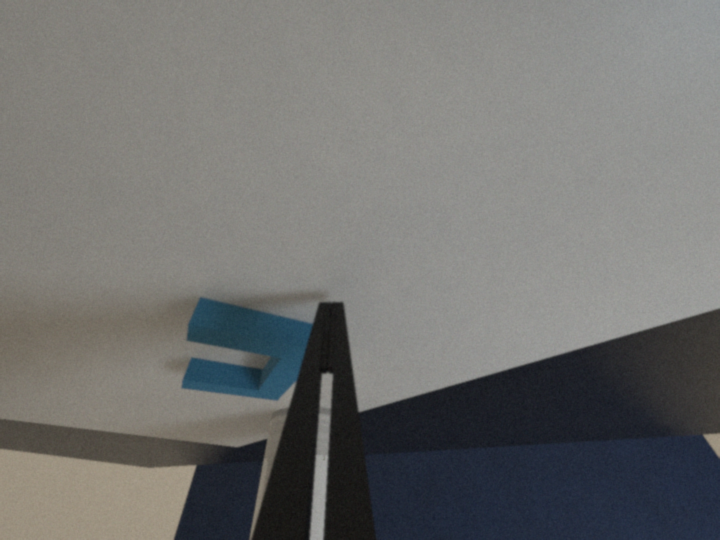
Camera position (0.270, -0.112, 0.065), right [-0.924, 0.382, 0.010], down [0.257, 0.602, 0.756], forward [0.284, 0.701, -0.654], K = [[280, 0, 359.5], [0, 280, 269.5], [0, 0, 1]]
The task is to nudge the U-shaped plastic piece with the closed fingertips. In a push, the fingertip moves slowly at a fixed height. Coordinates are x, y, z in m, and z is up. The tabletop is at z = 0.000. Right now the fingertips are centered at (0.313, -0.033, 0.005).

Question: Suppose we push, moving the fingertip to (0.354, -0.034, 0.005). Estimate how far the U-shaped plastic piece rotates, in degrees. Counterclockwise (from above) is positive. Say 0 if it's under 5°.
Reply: 11

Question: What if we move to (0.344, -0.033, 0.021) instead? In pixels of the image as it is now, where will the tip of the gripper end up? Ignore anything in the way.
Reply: (257, 357)
